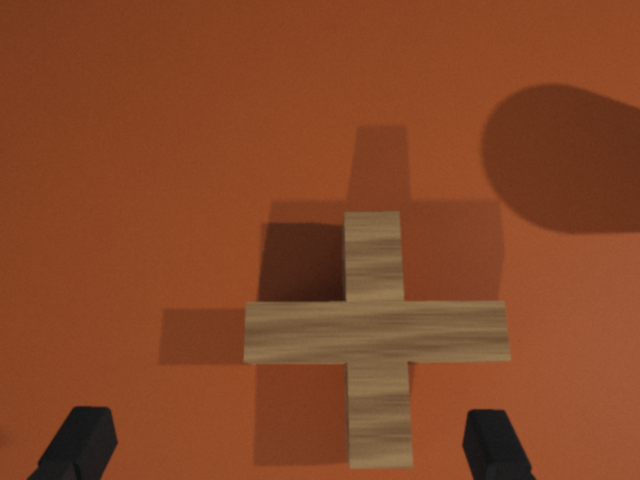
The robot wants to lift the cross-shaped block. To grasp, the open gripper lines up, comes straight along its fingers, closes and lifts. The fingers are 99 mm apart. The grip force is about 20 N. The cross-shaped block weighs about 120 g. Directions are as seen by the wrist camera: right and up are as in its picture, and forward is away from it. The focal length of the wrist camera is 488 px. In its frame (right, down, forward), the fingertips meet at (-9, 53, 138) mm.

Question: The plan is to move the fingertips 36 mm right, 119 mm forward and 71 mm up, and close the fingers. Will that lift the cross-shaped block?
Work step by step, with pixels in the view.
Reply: Open fingertips: (278, 205) and (466, 206)
Their height above the table: 28 mm
Way in: clear.
The fingers overlap it by 9 mm from their tips.
Width at the pads: 28 mm
Once gripped, the pads press on it head-on.
Weight: about 120 g
Center of mass: (372, 333)
The pads can hold that.
Answer: Yes.

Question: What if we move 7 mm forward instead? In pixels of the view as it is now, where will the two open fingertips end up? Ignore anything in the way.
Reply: (125, 416) and (456, 418)

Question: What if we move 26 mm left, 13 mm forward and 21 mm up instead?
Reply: (48, 341) and (366, 343)

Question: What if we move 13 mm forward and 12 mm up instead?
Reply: (132, 371) and (451, 373)

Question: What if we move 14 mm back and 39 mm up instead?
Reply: (92, 295) and (479, 298)

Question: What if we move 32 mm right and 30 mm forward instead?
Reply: (245, 392) and (532, 395)

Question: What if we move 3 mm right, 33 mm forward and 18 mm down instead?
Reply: (164, 441) and (445, 443)
